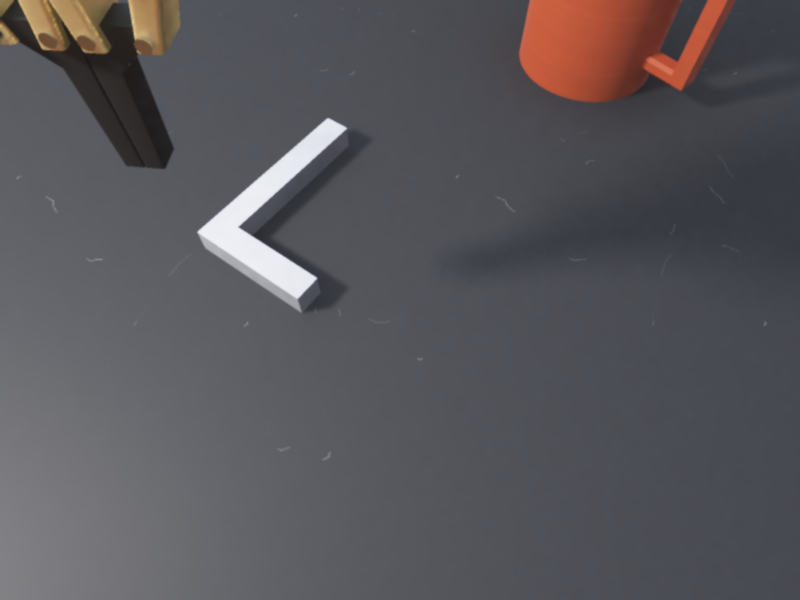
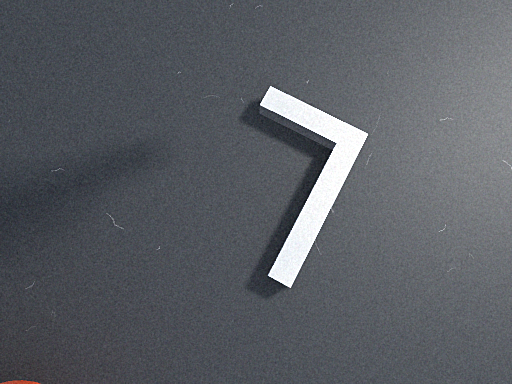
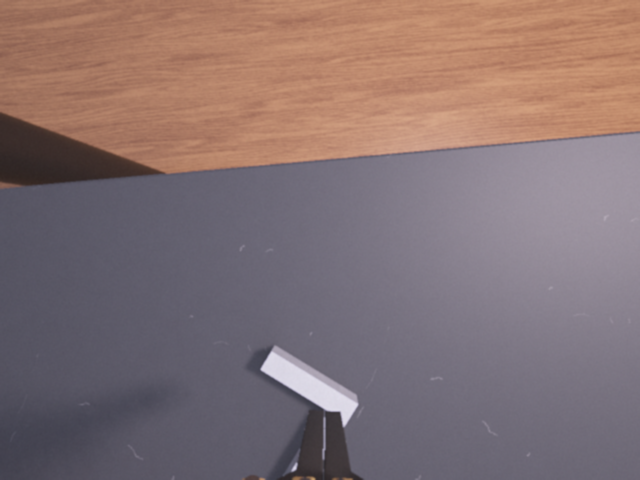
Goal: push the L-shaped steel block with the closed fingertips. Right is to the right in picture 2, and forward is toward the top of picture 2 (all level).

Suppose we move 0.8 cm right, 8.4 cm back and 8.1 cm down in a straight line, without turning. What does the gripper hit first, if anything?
Nothing
